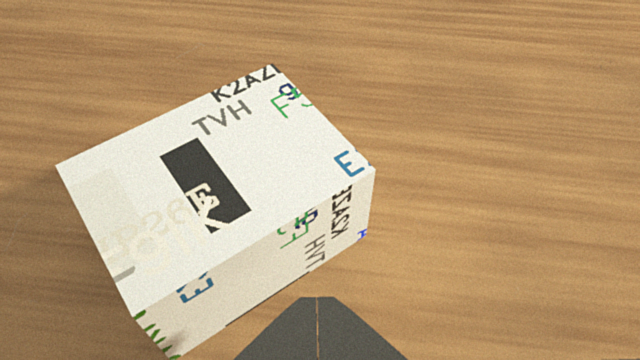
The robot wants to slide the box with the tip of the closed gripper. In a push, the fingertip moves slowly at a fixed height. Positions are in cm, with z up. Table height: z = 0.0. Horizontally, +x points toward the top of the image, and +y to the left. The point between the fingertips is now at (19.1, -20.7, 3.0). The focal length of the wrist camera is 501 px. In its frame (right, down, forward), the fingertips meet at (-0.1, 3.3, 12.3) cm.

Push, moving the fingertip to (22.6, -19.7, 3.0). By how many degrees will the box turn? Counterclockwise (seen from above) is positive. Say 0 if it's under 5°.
17
